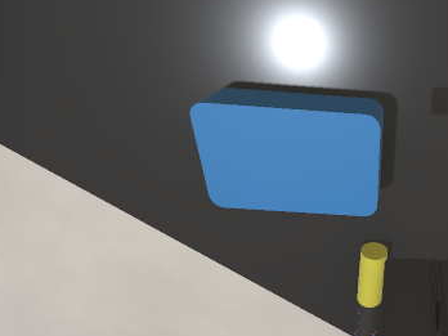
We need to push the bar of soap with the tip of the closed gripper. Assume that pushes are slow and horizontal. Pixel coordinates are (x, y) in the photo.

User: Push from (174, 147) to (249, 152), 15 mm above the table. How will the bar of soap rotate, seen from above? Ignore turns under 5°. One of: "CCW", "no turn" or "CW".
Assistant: no turn
